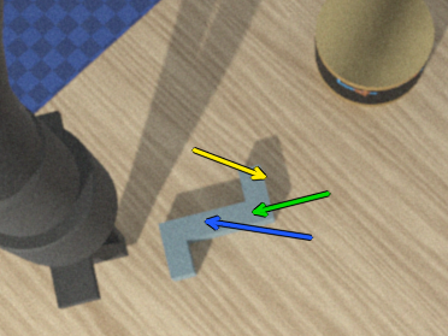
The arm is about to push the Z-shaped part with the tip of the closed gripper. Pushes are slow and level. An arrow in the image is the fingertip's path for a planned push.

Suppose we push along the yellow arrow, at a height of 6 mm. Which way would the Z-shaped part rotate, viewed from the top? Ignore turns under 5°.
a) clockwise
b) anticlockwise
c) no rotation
a
